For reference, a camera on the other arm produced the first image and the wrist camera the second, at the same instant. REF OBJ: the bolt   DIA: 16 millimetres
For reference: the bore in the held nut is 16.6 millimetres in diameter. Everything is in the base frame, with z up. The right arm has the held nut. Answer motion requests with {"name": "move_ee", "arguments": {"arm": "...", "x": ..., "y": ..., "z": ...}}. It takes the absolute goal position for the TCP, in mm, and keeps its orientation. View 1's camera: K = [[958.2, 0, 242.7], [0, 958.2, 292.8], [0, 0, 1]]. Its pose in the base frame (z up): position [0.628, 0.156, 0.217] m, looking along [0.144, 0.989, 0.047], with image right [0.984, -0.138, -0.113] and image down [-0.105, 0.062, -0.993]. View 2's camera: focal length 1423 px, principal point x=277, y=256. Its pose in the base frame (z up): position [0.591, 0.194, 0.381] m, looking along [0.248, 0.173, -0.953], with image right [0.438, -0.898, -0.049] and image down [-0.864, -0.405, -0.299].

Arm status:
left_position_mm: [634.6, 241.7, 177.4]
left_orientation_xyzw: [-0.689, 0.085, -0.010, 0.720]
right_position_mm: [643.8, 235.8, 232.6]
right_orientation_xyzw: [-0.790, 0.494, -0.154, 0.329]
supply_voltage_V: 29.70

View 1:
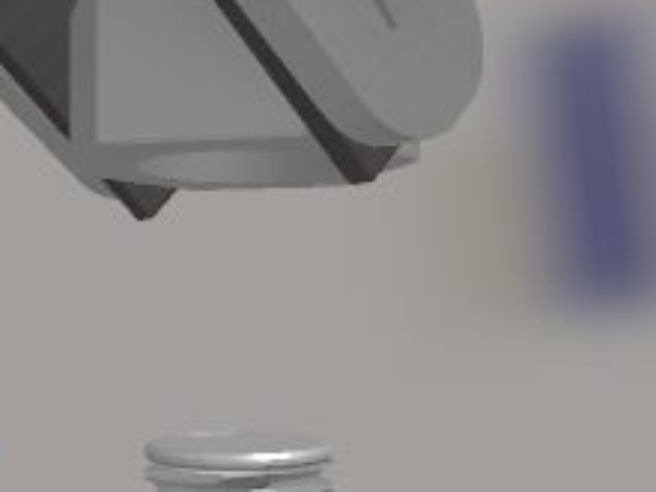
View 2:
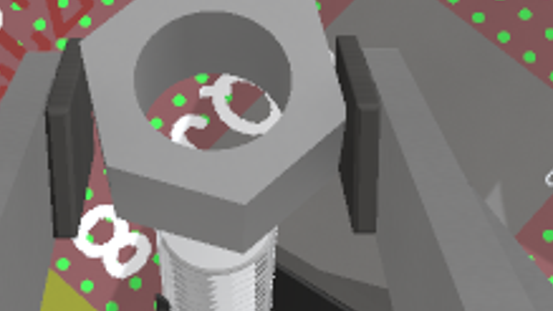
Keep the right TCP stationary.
{"name": "move_ee", "arguments": {"arm": "right", "x": 643.8, "y": 235.8, "z": 232.6}}
